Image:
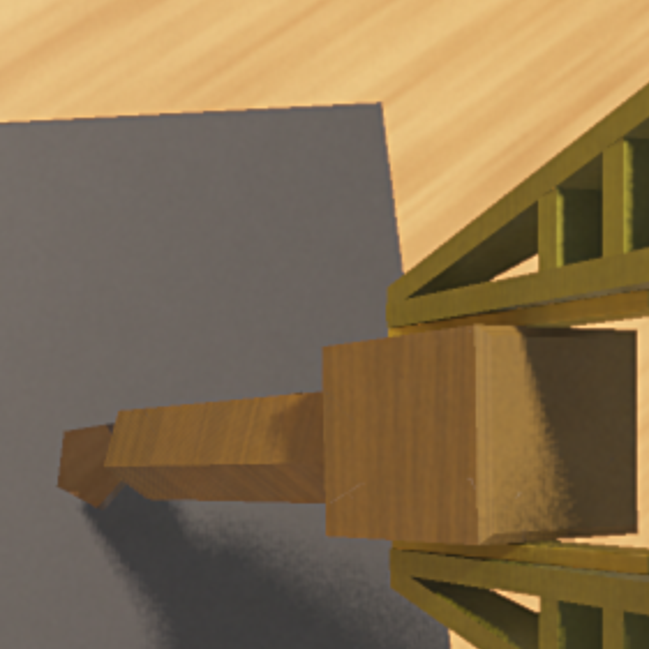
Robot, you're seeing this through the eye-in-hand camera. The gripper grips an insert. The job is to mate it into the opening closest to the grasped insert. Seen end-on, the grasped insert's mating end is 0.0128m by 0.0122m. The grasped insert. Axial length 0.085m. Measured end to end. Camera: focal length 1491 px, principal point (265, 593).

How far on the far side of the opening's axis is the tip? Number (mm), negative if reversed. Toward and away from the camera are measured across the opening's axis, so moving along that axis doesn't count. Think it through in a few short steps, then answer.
Tip at (146, 450), opening at (95, 464)
Gap along the axis ≈ 17.9 mm
Pushed straight in, it lands at (93, 452)
Its miss has a component of 1.9 px closer to the camera
Scale that way ≈ 6.2 px/mm
Offset = 1.9 / 6.2 = 0.3 mm
=> -0.3
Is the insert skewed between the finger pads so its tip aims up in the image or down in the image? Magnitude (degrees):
Down, 1 degree
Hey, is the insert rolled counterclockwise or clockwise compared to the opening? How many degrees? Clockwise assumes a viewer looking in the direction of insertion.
Clockwise, 8 degrees
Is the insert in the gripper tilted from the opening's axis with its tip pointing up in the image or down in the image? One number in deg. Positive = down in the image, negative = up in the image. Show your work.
Tip at (146, 450)
50 mm back along its center line: (347, 442)
If it were straight, that would be at (347, 442)
The difference has a component of 0.0 px up in the image
At about 9.22 px/mm, that's 0.0 / 9.22 = 0.0 mm
Its back end leans asin(0.0 / 50) = 0° that way
=> 0
